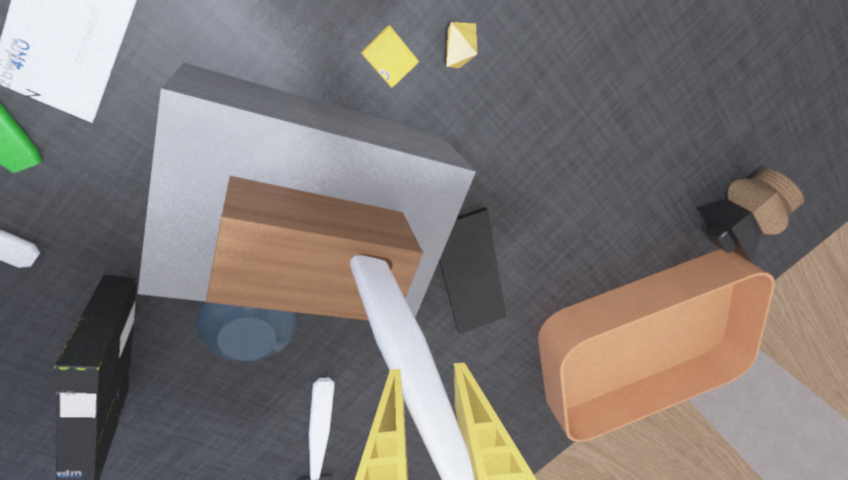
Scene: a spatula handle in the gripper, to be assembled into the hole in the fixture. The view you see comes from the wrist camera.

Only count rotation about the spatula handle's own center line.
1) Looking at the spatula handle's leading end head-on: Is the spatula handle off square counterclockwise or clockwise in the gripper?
Counterclockwise

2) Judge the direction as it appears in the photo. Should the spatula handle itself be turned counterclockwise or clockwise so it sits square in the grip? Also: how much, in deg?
Counterclockwise, 24°

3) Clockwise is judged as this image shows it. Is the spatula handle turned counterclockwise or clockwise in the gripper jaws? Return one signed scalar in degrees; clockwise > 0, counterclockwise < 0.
24

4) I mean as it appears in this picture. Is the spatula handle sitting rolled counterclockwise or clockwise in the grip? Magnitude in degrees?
Clockwise, 24°
